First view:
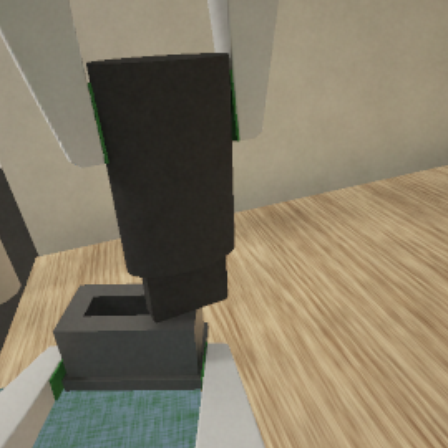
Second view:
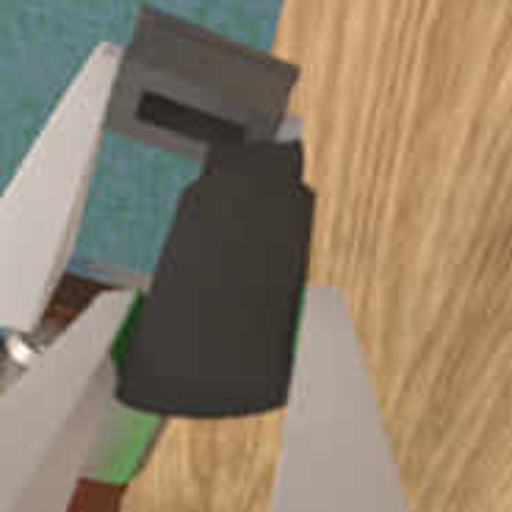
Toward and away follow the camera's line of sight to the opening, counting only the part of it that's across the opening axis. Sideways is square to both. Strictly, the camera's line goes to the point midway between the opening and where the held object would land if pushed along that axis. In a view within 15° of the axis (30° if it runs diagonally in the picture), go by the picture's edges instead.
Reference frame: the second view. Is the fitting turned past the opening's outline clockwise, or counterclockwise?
counterclockwise

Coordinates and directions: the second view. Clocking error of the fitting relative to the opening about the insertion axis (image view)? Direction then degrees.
CCW 28.2 deg

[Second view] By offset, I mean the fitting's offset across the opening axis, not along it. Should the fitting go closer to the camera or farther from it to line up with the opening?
Closer

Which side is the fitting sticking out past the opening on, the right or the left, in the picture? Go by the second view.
right
